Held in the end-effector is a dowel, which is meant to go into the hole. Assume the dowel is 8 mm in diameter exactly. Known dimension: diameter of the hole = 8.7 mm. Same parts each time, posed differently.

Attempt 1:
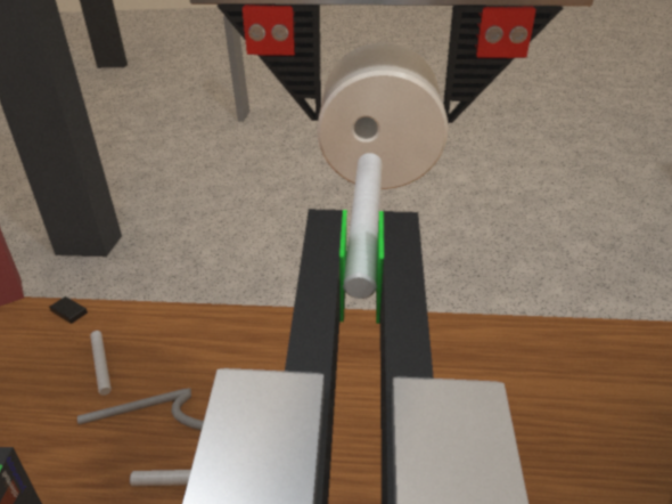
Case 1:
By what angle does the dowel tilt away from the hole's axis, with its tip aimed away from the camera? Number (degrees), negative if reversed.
-1
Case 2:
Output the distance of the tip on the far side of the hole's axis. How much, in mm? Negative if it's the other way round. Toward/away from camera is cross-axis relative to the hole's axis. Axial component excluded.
3.2
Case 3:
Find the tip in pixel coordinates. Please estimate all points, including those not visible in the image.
(369, 163)
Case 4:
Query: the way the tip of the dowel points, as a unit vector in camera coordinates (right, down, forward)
[0.11, -0.53, 0.84]
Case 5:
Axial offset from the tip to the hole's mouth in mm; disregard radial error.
19.5 mm

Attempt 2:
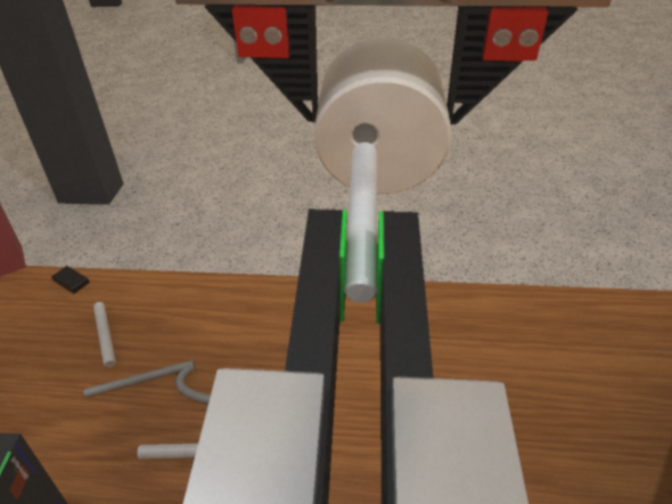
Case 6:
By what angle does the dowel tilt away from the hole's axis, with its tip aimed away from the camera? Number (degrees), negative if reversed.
0
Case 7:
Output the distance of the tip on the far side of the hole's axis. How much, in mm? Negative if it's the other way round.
0.0
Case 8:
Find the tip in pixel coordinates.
(364, 151)
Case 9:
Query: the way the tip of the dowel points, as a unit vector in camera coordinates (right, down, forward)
[0.07, -0.61, 0.79]
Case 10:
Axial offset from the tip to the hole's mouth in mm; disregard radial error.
9.8 mm

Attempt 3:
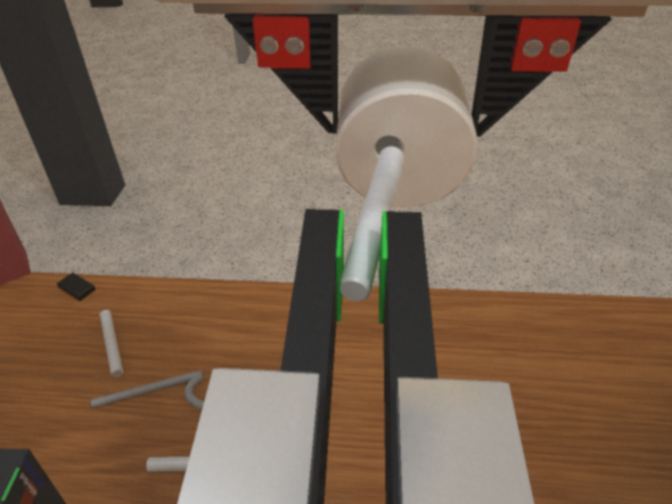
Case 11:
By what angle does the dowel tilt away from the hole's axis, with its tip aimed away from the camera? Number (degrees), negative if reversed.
2
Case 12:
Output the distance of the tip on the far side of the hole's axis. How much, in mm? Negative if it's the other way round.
0.8
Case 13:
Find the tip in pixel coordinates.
(392, 156)
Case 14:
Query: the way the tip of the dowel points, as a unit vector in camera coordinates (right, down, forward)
[0.24, -0.58, 0.78]
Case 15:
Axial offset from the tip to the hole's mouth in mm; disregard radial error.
3.3 mm

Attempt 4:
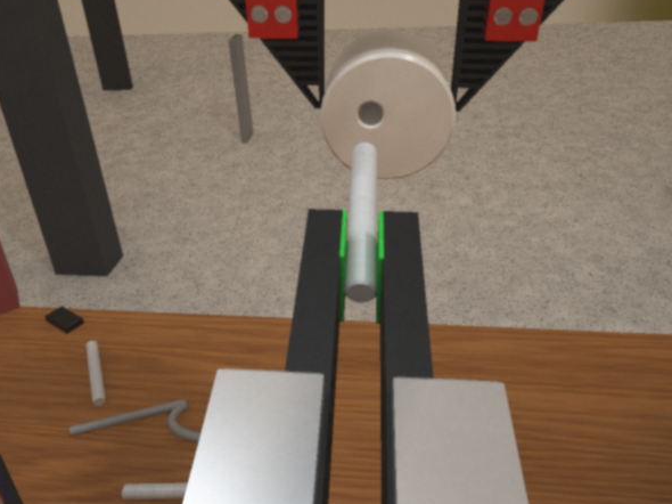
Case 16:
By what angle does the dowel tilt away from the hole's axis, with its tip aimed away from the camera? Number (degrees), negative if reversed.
-9
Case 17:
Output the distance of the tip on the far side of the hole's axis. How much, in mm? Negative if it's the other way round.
6.7
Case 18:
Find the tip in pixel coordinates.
(364, 151)
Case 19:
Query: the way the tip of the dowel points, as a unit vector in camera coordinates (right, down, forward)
[0.07, -0.61, 0.79]
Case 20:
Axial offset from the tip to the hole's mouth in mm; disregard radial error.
16.2 mm

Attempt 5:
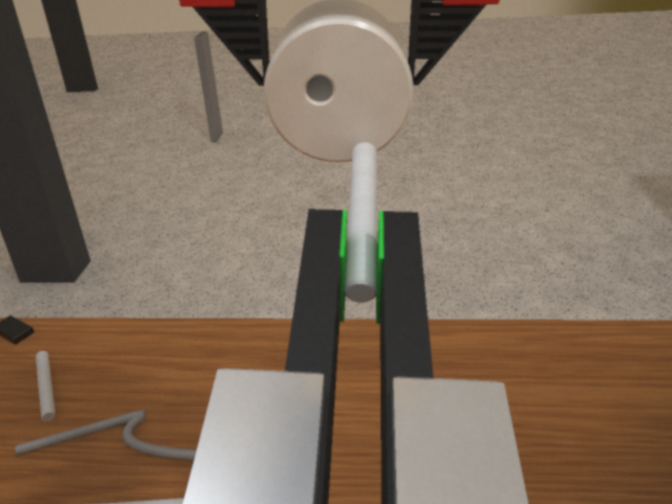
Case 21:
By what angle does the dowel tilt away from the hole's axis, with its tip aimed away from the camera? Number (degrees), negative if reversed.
-8
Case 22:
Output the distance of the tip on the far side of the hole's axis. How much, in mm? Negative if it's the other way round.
20.9
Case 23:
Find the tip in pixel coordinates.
(364, 151)
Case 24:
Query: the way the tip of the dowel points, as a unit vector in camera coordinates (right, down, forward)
[0.07, -0.61, 0.79]
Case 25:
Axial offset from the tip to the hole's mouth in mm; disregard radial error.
0.7 mm

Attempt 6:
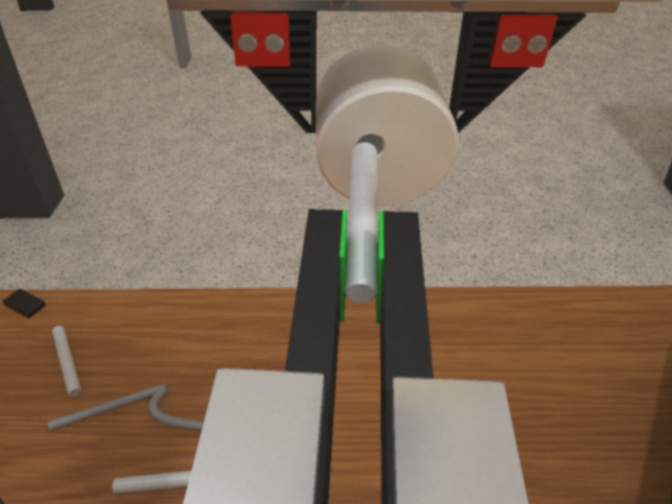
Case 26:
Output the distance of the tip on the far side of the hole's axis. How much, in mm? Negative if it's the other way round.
1.1
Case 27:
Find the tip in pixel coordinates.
(364, 151)
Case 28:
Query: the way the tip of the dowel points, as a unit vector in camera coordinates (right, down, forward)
[0.07, -0.61, 0.79]
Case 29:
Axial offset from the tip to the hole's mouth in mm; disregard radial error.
0.5 mm

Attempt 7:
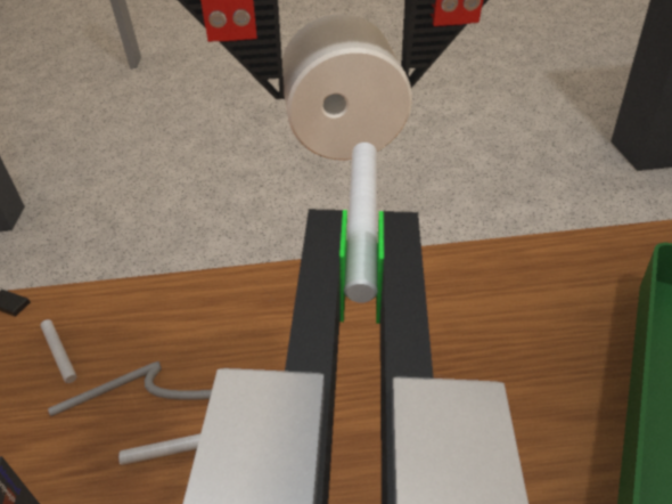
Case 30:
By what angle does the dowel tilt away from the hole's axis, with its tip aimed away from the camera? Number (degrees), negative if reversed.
4
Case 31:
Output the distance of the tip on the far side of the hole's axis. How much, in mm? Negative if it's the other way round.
2.2
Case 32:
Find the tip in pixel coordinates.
(364, 151)
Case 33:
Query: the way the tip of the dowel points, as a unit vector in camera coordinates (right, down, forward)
[0.07, -0.61, 0.79]
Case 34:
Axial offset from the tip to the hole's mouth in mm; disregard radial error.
30.1 mm

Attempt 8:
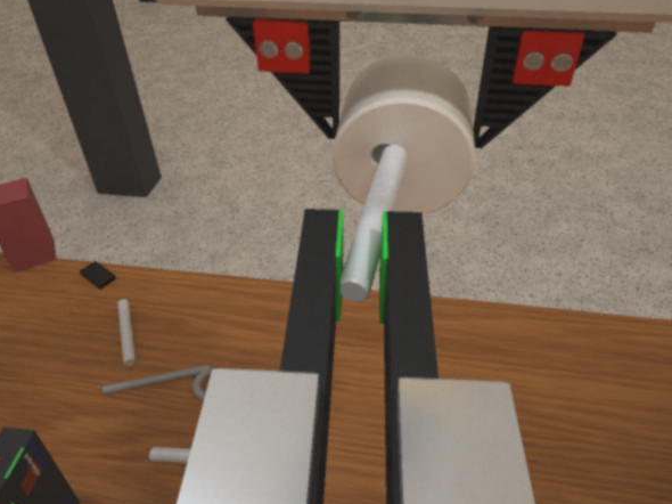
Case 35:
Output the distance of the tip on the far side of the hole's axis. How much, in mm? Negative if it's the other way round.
-1.7
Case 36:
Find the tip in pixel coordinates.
(395, 154)
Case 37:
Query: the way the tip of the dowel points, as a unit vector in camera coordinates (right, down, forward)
[0.26, -0.59, 0.76]
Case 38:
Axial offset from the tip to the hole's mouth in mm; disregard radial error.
0.5 mm
